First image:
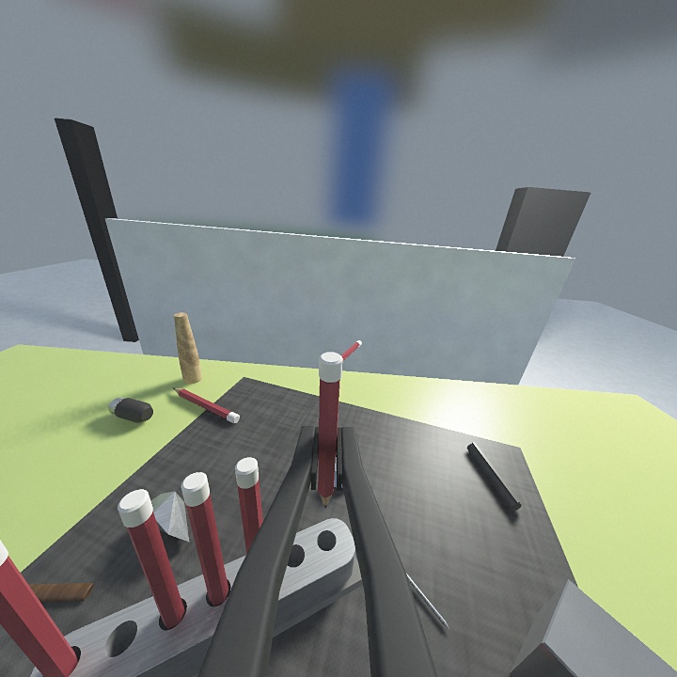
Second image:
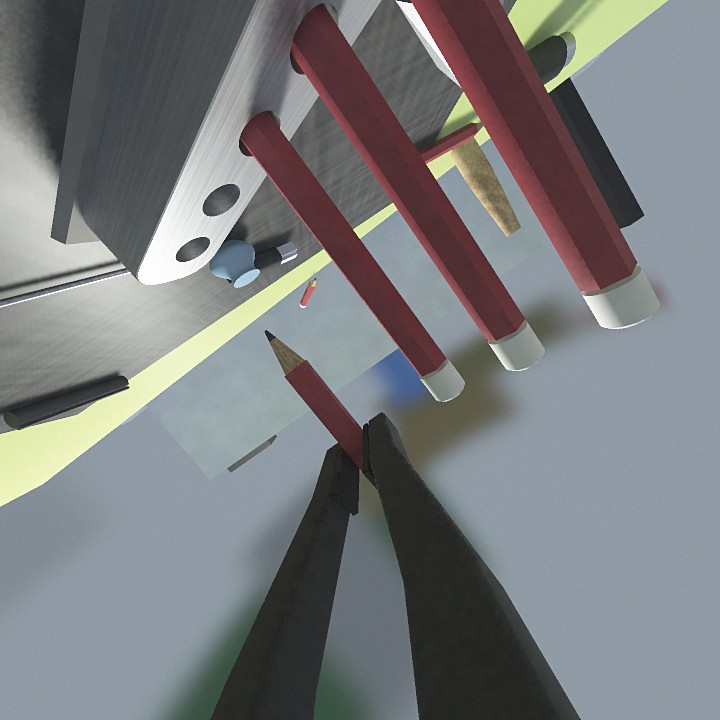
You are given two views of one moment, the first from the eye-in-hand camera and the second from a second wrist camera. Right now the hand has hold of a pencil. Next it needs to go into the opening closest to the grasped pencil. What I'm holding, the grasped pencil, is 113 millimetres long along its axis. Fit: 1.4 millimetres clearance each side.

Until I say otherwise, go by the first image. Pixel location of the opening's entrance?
(326, 540)
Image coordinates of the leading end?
(325, 507)
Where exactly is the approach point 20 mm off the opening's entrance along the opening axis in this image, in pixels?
(327, 521)
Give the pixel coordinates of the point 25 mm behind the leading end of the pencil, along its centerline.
(326, 481)
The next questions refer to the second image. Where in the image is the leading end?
(265, 330)
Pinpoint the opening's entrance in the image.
(193, 249)
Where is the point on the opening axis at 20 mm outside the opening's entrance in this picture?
(232, 294)
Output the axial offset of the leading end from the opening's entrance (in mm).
37.9
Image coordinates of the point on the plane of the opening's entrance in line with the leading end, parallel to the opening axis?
(192, 245)
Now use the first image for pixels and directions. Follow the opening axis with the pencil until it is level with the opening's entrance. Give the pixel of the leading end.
(324, 544)
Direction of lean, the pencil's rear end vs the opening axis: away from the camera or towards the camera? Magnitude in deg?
5 degrees towards
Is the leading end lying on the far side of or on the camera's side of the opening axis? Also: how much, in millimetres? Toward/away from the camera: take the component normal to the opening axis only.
2.6 mm to the camera's side
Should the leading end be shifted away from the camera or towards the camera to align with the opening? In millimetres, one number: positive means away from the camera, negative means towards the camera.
2.6
